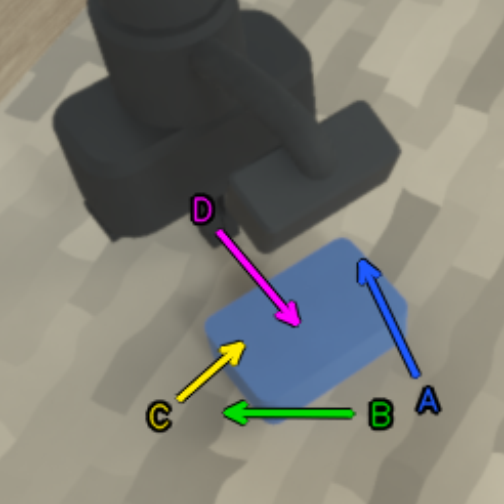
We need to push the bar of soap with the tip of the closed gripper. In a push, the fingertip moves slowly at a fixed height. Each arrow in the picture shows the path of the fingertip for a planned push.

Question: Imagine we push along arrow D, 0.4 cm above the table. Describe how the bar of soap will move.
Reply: It slides along with almost no turn.
